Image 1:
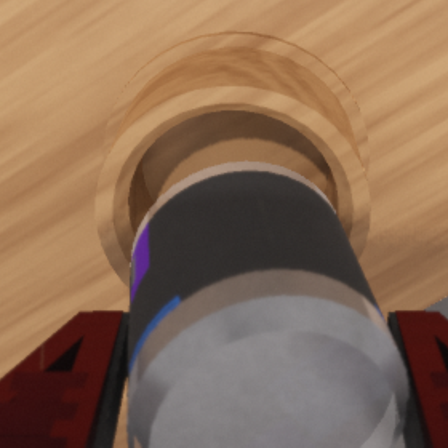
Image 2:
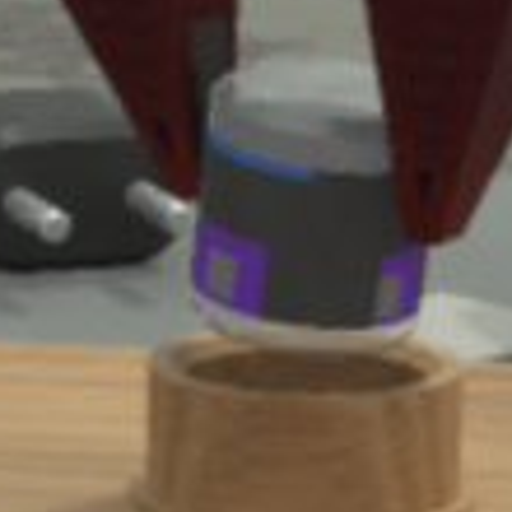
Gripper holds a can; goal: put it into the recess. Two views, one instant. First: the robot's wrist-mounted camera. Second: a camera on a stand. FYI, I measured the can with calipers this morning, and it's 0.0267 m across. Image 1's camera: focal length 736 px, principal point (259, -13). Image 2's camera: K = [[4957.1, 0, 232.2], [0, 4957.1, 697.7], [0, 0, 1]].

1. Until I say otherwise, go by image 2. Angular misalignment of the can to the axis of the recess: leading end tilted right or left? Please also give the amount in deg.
left, 6°
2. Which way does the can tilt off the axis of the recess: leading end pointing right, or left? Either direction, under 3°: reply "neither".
left
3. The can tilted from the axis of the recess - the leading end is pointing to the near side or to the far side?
far side
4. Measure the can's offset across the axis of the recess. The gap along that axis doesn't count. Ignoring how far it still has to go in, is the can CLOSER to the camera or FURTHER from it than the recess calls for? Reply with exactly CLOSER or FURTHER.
CLOSER
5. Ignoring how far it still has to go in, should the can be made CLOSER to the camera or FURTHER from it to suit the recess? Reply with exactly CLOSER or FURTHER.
FURTHER
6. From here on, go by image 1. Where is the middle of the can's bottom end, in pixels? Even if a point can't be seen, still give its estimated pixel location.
(237, 248)
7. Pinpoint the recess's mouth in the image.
(232, 214)
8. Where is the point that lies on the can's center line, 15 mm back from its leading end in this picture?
(254, 331)
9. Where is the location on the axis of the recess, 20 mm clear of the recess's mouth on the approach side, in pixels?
(226, 317)
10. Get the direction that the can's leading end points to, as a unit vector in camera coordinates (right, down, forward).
[-0.15, -0.26, 0.95]
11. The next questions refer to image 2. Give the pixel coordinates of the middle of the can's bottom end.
(300, 324)
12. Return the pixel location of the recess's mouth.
(305, 361)
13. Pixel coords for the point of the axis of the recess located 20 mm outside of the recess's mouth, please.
(309, 191)
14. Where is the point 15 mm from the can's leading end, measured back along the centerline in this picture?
(317, 200)
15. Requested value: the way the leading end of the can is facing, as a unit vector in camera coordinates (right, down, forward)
[-0.12, 0.91, 0.40]
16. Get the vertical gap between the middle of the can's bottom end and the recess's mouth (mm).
5 mm
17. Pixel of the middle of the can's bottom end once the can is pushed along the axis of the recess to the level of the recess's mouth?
(299, 365)
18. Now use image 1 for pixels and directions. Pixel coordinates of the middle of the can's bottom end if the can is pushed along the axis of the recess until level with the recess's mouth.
(238, 227)
